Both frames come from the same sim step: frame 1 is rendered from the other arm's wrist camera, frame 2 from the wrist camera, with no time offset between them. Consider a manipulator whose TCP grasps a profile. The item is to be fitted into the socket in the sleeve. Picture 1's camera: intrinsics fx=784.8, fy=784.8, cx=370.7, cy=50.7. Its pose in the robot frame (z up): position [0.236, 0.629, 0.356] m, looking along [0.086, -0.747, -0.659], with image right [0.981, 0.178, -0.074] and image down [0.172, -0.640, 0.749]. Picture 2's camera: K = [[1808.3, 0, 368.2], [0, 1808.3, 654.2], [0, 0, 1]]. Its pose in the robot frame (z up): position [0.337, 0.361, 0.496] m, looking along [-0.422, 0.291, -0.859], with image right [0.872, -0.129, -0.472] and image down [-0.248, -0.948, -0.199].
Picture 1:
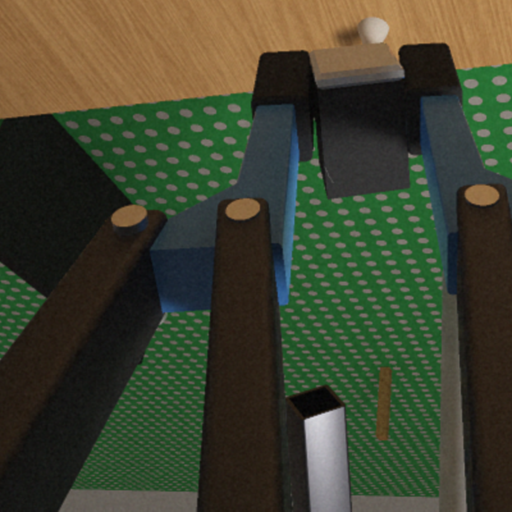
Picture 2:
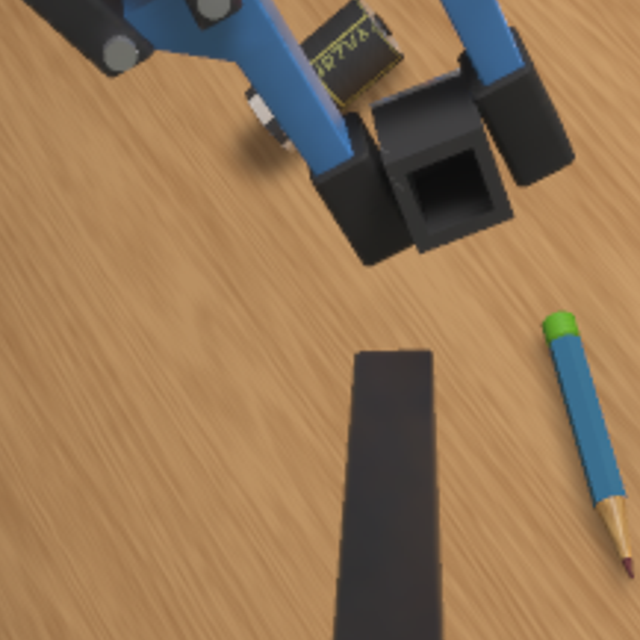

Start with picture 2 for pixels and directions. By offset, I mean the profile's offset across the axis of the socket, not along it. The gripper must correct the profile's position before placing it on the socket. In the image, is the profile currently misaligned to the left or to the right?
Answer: To the left

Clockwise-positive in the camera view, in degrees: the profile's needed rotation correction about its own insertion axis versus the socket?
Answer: -18°

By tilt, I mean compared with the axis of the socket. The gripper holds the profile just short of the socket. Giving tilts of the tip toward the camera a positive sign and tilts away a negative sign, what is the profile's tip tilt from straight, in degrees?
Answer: -11°

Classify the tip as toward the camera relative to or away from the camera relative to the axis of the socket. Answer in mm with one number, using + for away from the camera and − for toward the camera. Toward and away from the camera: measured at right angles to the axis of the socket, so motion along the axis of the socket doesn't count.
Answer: +0.1

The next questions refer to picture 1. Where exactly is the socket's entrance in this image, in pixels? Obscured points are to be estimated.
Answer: (362, 175)

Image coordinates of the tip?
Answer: (314, 401)

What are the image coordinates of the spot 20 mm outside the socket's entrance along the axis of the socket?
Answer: (369, 264)

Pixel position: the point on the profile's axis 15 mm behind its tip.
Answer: (319, 469)

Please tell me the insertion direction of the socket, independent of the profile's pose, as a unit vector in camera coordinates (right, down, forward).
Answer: [-0.06, -0.95, -0.31]

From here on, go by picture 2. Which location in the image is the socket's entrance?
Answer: (450, 192)

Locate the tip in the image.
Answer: (394, 388)

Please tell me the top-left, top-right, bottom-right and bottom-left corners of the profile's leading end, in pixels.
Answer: (353, 351), (433, 348), (435, 423), (357, 426)

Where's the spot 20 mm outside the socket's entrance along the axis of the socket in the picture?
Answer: (468, 253)

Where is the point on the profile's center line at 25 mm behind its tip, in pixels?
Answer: (393, 464)

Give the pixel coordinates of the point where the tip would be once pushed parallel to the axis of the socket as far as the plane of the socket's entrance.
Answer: (360, 217)

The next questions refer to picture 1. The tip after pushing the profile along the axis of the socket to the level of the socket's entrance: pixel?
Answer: (292, 188)
